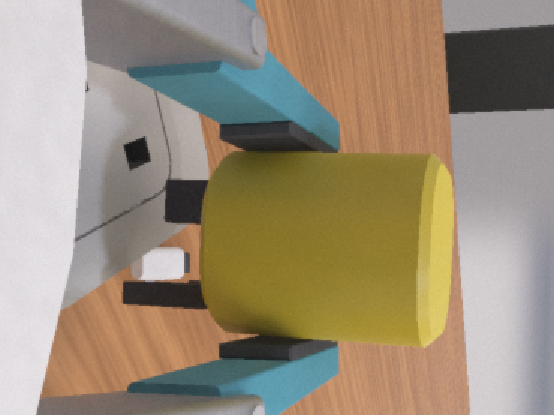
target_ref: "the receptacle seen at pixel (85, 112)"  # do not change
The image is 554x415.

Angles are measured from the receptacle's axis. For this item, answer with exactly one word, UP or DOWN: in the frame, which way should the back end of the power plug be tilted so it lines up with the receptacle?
UP

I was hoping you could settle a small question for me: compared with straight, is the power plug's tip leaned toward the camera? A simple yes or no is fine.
Yes

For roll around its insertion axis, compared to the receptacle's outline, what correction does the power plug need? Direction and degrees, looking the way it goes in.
Counterclockwise 24.8°

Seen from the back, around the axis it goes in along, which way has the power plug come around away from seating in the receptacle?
Clockwise

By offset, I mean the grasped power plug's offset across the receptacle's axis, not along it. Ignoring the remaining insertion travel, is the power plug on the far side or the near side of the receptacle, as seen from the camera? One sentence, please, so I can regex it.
It is on the far side.

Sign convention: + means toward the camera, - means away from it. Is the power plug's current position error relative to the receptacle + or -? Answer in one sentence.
The error is -.

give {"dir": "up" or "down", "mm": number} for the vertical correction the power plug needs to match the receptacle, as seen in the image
{"dir": "up", "mm": 22.7}

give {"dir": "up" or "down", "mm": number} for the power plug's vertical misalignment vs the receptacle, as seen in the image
{"dir": "down", "mm": 22.7}
